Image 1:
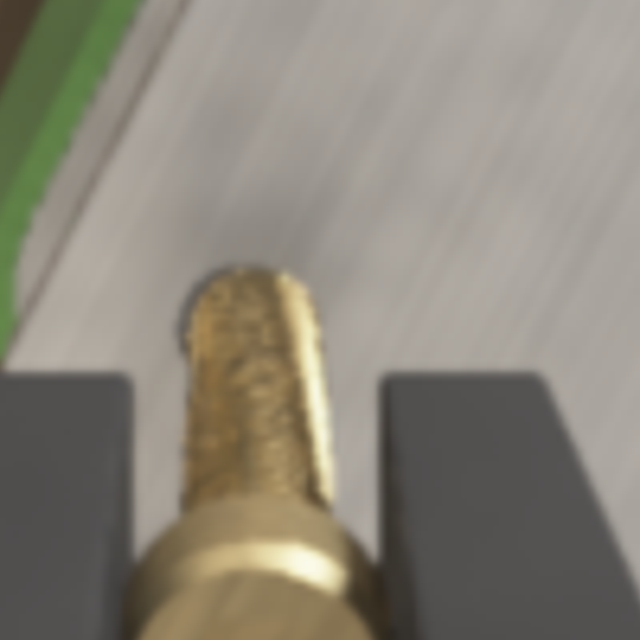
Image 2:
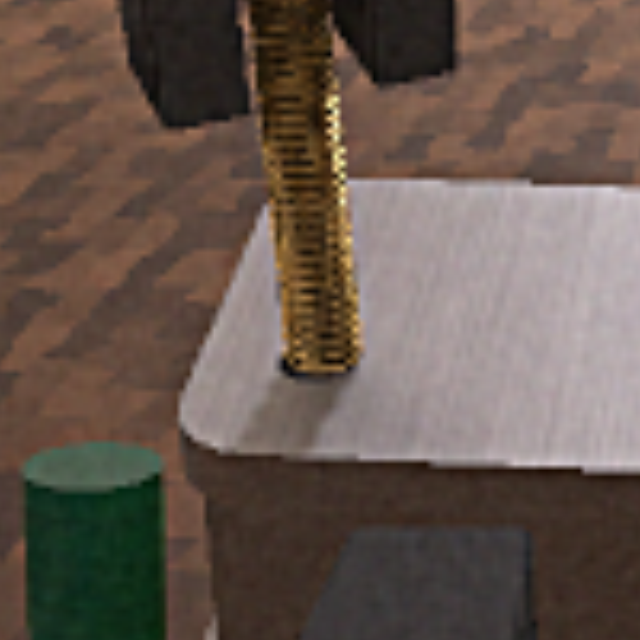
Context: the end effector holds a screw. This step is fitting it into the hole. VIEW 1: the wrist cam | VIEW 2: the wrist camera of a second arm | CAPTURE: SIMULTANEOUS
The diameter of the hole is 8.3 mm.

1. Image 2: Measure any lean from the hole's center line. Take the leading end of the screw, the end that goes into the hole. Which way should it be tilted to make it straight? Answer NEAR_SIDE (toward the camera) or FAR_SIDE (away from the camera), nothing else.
NEAR_SIDE
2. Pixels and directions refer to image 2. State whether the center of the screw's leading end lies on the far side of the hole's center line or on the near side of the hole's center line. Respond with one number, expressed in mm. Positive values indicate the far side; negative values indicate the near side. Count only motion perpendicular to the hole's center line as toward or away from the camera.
+0.4
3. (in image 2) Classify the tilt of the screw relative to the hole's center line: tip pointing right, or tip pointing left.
right
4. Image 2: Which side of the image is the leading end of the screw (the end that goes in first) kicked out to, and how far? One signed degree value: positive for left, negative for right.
-2°
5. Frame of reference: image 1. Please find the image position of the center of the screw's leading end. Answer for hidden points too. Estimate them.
[256, 325]
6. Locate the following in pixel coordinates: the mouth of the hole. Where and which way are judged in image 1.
[243, 328]
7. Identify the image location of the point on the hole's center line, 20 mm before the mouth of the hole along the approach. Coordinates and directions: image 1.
[256, 439]
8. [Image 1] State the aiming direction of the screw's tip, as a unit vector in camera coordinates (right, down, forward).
[0.00, -0.19, 0.98]
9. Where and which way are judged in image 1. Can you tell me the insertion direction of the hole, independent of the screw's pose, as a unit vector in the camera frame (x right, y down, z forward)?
[-0.04, -0.18, 0.98]
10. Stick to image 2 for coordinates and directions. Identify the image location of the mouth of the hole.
[318, 360]
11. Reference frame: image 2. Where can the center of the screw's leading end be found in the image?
[324, 354]
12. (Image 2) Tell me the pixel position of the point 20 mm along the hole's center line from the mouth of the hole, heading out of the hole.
[307, 185]
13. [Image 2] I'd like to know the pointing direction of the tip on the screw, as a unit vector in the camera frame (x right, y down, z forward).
[0.03, 0.88, 0.47]
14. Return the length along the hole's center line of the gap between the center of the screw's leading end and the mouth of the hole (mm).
0.3
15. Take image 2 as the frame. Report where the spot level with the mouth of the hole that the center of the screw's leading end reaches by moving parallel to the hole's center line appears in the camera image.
[324, 357]
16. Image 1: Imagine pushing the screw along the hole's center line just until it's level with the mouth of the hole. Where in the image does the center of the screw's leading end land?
[255, 324]
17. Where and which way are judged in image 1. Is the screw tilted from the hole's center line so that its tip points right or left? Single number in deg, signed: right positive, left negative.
+2
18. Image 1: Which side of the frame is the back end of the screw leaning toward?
Left
